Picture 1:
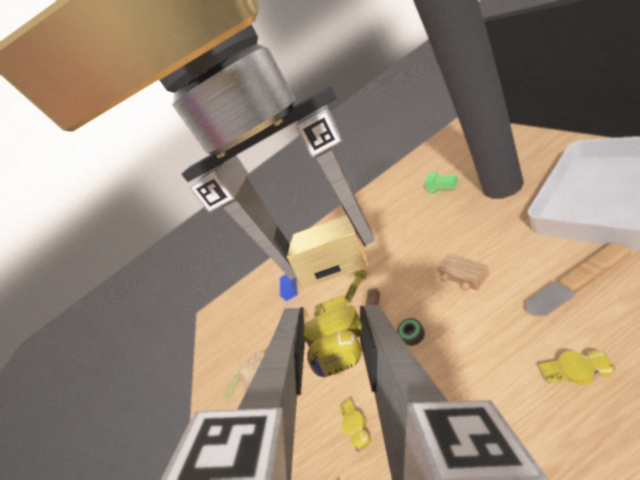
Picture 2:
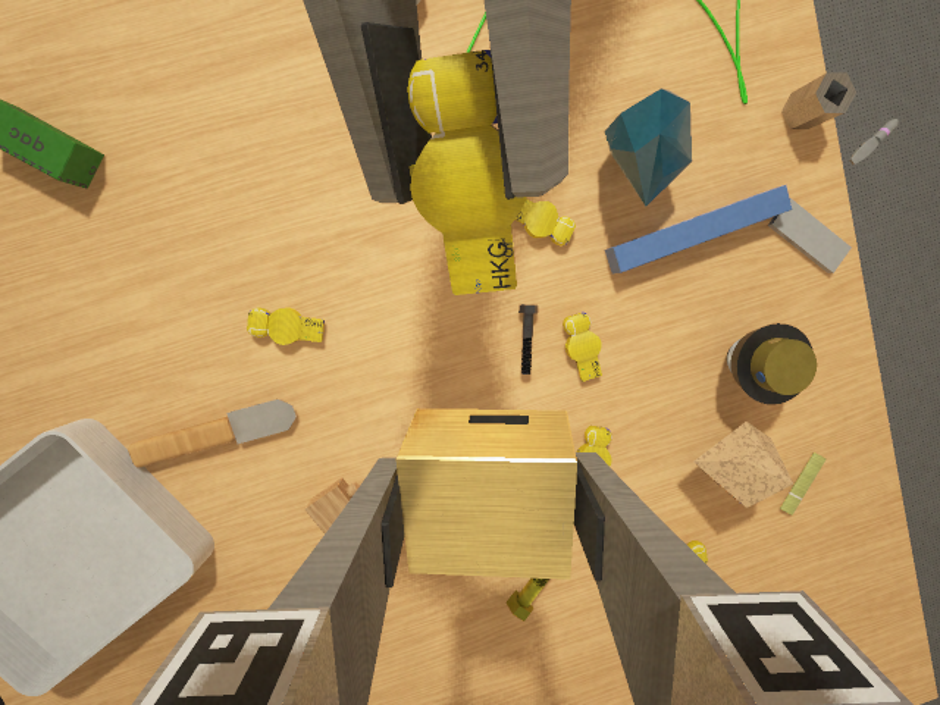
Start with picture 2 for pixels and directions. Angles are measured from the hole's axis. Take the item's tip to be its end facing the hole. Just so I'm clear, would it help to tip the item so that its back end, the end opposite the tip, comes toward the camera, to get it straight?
No
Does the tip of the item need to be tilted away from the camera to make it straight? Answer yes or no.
no
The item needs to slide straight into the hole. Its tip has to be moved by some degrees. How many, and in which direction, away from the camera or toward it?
7 degrees, toward the camera.
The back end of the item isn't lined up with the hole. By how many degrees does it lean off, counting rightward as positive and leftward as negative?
-6°
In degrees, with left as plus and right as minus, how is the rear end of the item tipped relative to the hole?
+6°
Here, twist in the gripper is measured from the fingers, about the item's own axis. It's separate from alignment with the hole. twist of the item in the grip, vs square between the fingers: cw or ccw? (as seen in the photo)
ccw
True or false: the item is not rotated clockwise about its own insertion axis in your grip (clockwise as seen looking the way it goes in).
True
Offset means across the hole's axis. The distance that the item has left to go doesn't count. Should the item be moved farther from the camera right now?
Yes
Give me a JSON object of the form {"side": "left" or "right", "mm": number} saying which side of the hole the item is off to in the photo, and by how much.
{"side": "left", "mm": 3}
